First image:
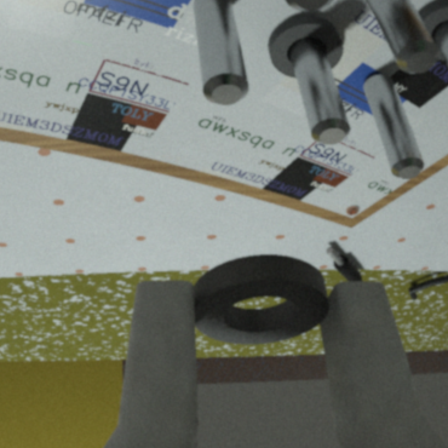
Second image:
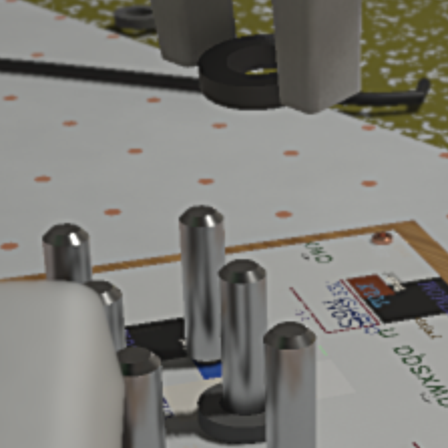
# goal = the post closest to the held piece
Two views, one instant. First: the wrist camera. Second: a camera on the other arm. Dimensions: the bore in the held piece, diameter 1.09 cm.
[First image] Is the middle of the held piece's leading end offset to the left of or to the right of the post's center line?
right

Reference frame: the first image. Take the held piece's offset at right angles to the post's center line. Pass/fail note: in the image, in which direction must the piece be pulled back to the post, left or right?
Left

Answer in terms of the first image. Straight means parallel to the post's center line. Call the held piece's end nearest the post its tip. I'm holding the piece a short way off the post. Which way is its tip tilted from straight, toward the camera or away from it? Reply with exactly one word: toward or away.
away

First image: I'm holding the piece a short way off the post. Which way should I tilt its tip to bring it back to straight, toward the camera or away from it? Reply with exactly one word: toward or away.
toward

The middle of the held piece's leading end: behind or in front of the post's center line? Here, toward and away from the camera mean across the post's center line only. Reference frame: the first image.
in front

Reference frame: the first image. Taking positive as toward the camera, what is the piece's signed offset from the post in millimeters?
+5 mm

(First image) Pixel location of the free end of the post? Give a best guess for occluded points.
(226, 95)

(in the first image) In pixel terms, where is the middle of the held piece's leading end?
(258, 291)

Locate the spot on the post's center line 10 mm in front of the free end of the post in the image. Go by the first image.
(232, 131)

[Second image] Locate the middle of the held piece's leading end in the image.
(262, 83)

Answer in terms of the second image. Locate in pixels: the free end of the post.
(289, 329)

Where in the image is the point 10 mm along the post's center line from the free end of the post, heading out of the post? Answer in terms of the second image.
(289, 277)

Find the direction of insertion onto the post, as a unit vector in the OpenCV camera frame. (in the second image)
[-0.01, 0.85, 0.53]

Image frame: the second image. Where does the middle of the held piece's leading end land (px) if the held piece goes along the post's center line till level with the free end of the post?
(268, 339)

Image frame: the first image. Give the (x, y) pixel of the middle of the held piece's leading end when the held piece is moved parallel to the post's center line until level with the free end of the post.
(229, 76)

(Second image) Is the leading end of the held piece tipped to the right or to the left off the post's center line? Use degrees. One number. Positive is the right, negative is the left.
4

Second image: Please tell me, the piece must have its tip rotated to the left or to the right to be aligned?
To the left.
